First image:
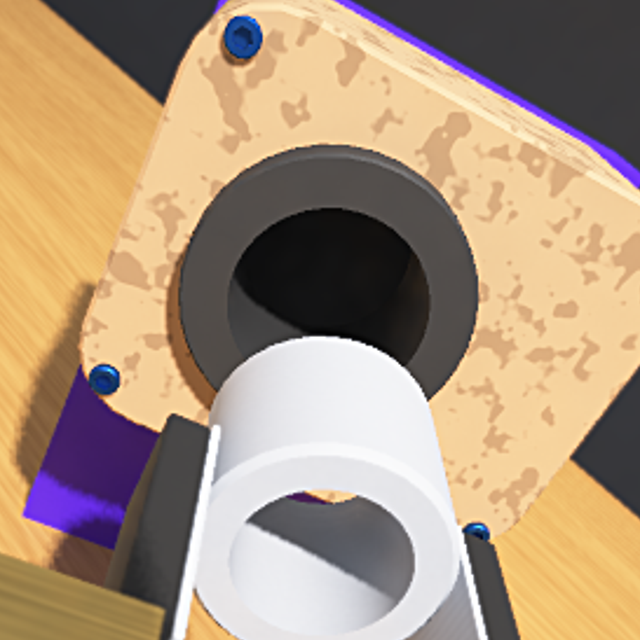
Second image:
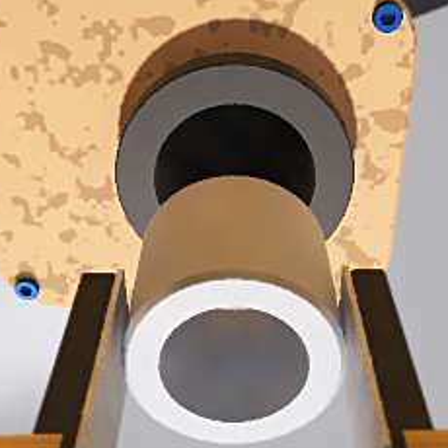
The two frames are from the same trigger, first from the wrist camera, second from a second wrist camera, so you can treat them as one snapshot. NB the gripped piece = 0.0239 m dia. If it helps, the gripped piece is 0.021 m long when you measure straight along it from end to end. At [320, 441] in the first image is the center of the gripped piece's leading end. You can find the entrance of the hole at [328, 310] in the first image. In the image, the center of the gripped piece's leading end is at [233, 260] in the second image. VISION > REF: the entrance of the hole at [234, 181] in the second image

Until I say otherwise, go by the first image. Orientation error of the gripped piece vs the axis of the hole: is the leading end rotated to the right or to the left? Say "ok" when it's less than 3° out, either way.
ok

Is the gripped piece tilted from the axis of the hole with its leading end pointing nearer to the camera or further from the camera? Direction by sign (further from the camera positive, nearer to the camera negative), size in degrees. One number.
0
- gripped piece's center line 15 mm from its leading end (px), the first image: [321, 524]
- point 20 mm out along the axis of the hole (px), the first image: [331, 378]
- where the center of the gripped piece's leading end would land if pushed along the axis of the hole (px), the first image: [318, 331]

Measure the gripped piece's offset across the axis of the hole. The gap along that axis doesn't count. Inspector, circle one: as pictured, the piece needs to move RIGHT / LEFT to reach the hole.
Right

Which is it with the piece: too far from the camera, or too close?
Too far from the camera, 2.9 mm.
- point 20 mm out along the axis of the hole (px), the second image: [234, 244]
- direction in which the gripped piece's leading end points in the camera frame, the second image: [0.00, -0.57, 0.82]
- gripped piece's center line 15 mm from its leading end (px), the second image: [233, 331]
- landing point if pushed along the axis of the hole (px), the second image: [233, 163]
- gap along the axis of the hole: 29.1 mm

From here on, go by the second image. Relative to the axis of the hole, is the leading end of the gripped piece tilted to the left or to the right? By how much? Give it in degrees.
0°
